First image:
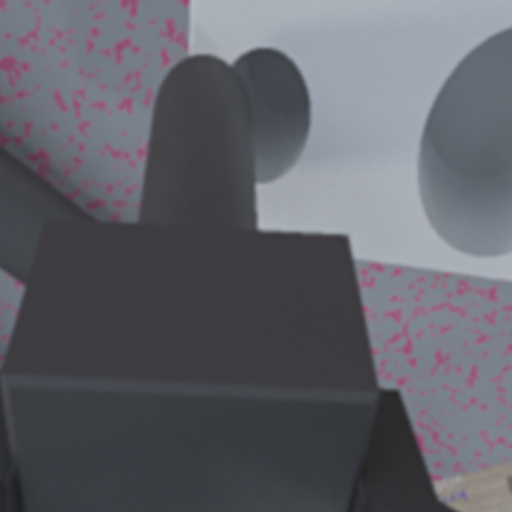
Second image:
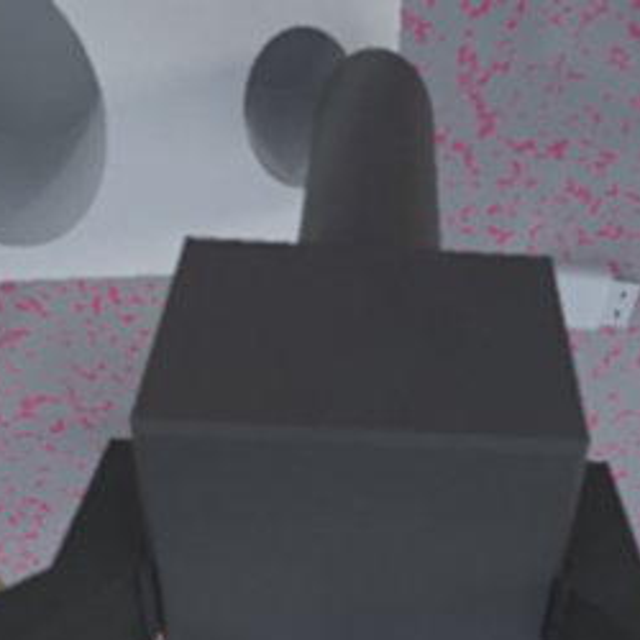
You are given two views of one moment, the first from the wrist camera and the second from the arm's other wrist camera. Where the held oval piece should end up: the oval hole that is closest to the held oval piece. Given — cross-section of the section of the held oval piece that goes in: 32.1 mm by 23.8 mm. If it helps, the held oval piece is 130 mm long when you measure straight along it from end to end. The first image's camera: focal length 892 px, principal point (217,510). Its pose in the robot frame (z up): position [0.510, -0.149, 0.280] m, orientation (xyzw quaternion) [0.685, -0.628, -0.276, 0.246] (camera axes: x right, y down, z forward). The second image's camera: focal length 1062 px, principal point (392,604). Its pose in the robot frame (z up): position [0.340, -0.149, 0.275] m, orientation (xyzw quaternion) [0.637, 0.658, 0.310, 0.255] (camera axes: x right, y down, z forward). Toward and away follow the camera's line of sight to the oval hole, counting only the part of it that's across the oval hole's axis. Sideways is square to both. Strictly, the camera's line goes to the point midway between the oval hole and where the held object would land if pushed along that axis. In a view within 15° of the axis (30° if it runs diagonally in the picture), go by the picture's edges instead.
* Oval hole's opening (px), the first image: (261,118)
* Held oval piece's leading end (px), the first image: (202,125)
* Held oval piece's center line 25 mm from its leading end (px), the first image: (200,172)
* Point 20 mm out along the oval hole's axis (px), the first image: (248,149)
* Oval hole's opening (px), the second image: (303,111)
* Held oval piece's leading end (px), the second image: (374,133)
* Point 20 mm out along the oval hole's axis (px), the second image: (315,155)
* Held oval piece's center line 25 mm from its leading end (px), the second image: (372,188)
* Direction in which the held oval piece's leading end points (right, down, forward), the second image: [0.00, -0.71, 0.70]
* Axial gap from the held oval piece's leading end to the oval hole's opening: 10.2 mm
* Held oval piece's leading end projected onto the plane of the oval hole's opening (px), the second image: (366,112)
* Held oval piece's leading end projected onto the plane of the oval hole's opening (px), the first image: (210,110)

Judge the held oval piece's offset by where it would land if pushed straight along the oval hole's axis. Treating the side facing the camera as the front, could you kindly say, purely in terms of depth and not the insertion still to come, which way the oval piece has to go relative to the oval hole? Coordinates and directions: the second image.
Toward the front

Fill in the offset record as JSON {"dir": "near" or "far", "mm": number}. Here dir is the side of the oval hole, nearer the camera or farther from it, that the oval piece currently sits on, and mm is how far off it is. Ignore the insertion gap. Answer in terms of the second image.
{"dir": "far", "mm": 4.6}

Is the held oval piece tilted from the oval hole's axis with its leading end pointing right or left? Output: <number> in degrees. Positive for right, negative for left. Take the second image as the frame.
+9

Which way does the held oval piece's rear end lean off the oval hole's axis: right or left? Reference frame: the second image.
Left

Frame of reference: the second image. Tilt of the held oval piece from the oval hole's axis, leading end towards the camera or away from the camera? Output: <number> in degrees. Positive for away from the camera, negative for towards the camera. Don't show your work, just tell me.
+5

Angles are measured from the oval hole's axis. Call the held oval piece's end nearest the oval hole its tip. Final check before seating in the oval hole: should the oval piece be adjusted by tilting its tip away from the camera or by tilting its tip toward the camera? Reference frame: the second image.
It should be adjusted by tilting its tip 5° toward the camera.

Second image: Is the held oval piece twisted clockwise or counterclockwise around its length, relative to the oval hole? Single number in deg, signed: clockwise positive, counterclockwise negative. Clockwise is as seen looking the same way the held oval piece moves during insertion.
0

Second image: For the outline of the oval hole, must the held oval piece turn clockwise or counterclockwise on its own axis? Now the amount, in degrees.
0°
